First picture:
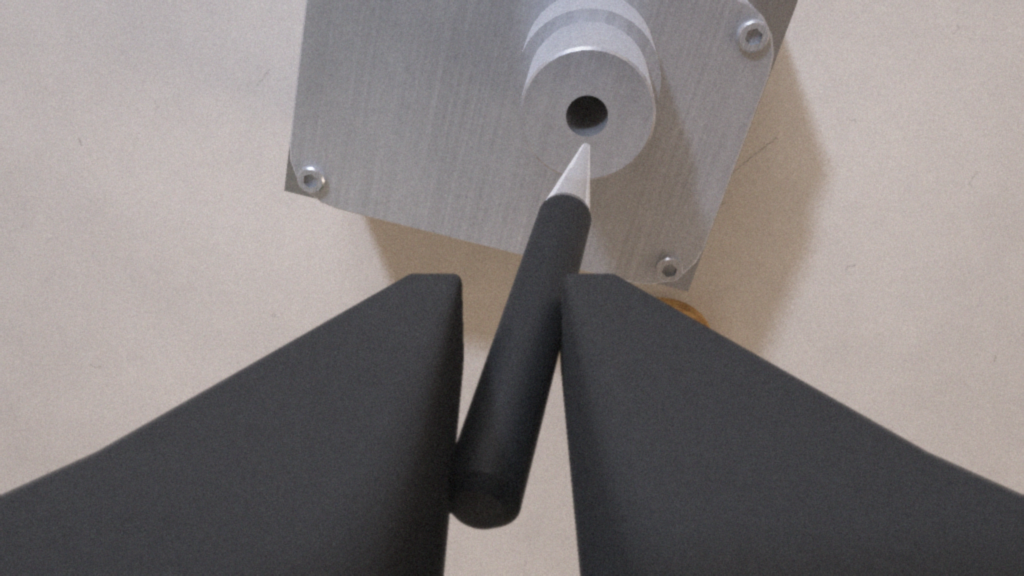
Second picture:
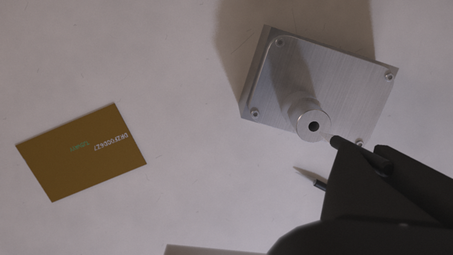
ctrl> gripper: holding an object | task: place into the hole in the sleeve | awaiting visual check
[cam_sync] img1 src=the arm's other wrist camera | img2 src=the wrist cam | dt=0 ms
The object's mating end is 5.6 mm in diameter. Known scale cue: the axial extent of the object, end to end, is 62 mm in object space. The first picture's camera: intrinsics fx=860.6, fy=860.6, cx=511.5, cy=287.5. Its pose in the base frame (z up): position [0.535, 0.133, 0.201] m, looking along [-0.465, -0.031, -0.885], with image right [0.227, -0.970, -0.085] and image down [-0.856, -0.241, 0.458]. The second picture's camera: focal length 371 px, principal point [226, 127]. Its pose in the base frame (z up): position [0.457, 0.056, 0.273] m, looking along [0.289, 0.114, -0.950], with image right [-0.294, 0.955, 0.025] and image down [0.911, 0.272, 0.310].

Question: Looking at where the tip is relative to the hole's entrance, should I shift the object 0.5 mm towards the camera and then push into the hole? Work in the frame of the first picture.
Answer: Not yet. Swing the object's back end 7° right and 7° towards the camera, pivoting on its tip. Then make that move, and push it straight in.
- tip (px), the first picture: [585, 146]
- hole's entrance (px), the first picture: [587, 116]
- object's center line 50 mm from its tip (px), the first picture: [510, 398]
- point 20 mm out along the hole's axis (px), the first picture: [585, 162]
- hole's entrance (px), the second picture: [313, 126]
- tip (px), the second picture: [320, 132]
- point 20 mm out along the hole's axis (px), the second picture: [323, 138]
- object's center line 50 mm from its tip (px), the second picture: [370, 160]
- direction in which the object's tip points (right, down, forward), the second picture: [-0.15, -0.20, 0.97]
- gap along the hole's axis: 12.4 mm
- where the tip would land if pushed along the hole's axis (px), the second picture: [314, 125]
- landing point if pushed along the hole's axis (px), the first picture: [586, 119]
